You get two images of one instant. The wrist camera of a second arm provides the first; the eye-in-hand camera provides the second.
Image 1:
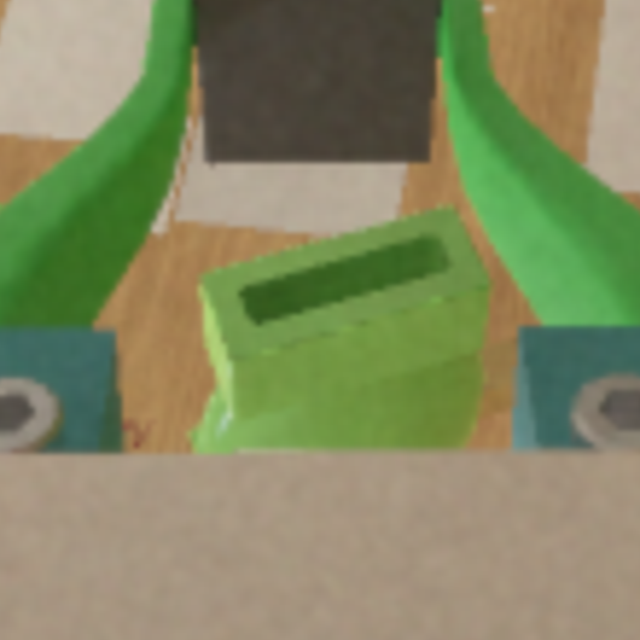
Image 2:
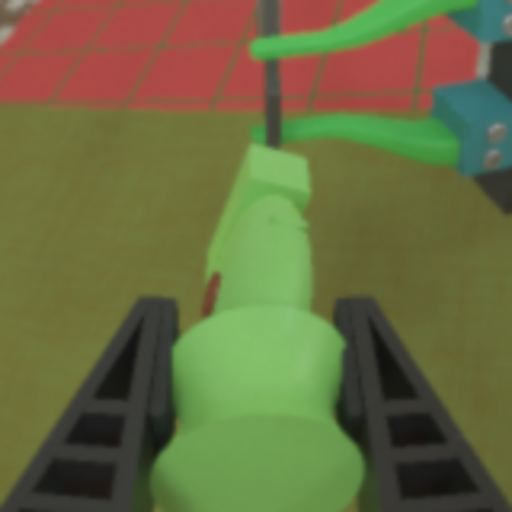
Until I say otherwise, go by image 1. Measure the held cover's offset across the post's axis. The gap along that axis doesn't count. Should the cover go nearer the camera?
Yes

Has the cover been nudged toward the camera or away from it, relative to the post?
Away from it

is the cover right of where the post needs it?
yes
